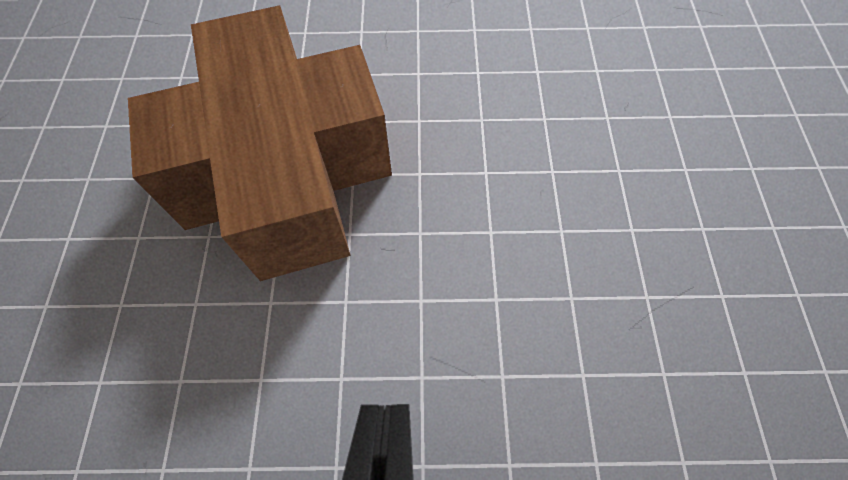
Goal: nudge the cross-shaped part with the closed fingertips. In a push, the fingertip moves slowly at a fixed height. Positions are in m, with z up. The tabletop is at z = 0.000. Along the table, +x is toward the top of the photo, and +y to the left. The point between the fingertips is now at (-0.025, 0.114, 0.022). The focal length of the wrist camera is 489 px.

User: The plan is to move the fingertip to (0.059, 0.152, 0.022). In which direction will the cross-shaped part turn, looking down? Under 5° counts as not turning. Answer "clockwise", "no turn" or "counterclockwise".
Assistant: no turn
